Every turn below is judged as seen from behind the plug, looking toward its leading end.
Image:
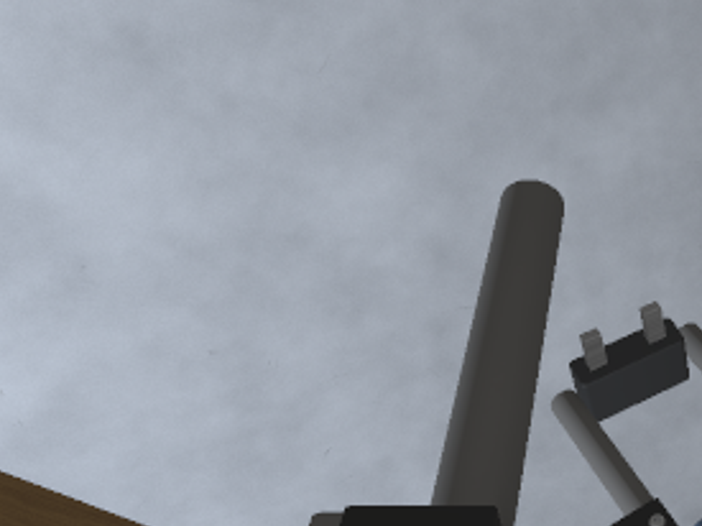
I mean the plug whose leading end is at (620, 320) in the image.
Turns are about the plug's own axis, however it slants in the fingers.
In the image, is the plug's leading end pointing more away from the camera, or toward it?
Toward
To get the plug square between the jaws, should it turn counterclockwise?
No
